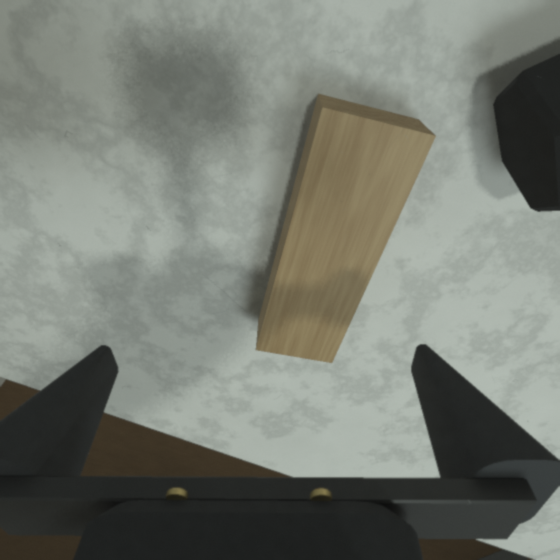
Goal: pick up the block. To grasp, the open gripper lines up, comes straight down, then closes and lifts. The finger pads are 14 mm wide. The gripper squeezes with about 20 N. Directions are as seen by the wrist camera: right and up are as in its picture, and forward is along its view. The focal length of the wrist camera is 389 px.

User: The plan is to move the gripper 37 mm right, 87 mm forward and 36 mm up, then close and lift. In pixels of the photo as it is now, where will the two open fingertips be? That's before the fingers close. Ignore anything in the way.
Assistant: (239, 267) and (425, 265)

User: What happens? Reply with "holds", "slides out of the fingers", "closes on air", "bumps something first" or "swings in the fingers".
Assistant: holds
